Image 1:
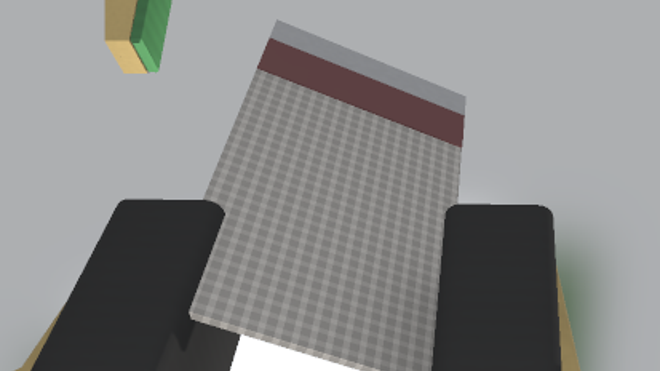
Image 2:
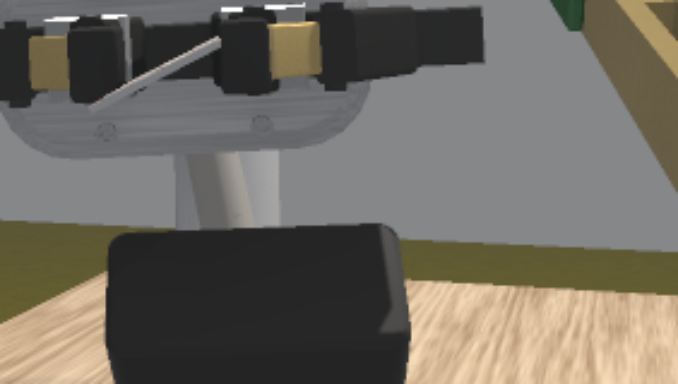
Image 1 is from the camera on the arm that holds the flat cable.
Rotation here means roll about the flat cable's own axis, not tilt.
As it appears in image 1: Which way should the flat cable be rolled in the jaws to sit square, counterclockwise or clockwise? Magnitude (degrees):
24° counterclockwise
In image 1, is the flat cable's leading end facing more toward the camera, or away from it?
Away
